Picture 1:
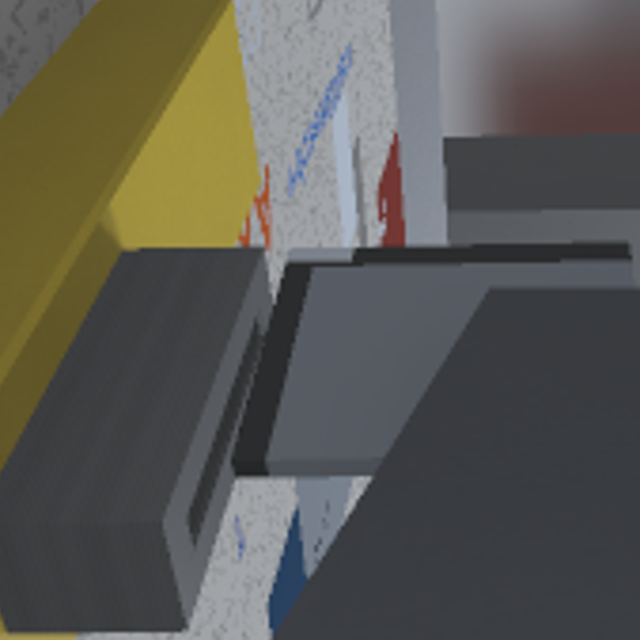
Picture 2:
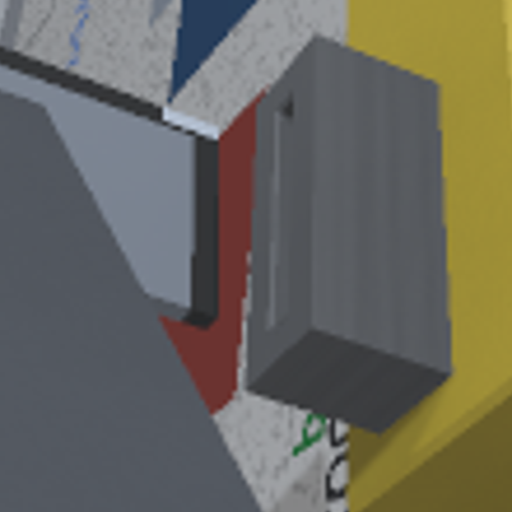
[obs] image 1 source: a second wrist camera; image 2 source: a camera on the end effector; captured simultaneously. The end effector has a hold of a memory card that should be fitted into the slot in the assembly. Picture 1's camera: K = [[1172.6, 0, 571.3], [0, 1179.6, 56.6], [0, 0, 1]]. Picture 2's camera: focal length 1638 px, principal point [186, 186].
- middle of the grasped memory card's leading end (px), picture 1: [263, 352]
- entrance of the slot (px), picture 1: [230, 415]
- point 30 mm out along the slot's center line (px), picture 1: [573, 408]
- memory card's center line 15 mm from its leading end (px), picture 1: [439, 349]
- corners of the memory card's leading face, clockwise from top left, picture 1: [288, 248], [291, 265], [233, 479], [229, 461]
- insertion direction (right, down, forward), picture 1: [-1.00, 0.02, -0.01]
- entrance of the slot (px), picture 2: [281, 204]
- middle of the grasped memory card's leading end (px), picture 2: [214, 224]
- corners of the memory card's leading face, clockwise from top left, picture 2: [219, 127], [219, 317], [208, 331], [209, 141]
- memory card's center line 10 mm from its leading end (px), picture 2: [116, 190]
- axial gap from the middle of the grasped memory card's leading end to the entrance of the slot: 3.6 mm
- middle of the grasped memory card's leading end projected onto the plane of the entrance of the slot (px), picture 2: [248, 236]
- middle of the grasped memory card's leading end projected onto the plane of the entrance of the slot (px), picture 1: [221, 353]
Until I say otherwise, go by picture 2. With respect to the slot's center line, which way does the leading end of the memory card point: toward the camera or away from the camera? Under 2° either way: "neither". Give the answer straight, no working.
neither
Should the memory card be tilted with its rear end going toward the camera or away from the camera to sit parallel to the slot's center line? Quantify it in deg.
0°
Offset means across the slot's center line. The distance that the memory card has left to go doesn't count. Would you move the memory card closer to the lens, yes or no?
Yes
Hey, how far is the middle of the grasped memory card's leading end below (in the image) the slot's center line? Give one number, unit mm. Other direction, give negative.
3.8
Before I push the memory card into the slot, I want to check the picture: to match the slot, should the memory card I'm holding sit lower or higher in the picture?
higher
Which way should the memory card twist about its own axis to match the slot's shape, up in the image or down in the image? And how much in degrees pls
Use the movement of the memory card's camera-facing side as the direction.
down, 6°
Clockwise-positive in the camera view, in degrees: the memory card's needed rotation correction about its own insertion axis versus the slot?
6°
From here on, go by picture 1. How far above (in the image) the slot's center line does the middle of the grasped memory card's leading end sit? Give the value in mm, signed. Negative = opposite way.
5.1
